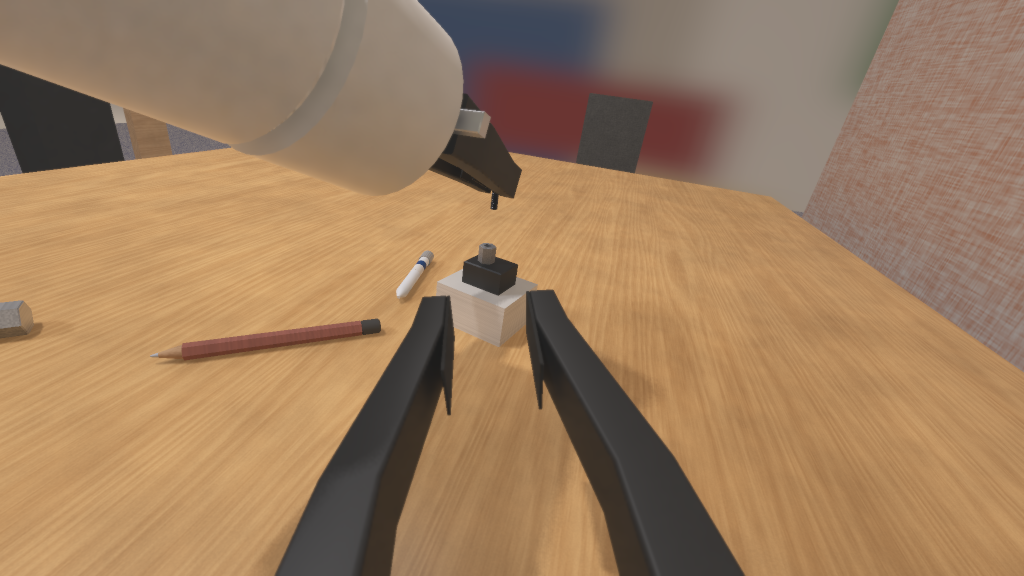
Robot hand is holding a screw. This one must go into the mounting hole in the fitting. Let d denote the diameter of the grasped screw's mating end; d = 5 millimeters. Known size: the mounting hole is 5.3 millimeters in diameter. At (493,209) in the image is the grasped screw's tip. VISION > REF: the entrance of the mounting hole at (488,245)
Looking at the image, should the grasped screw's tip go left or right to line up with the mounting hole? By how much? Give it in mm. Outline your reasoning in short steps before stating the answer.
Bottom at (493,209), mounting hole at (488,245)
Gap along the axis ≈ 25.6 mm
Pushed straight in, it lands at (489,244)
Its miss has a component of 1.3 px right
Scale that way ≈ 1.44 px/mm
Offset = 1.3 / 1.44 = 0.9 mm
=> 0.9 mm left
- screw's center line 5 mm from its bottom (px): (494,201)
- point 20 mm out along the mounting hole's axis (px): (491,217)
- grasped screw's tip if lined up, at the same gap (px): (492,209)
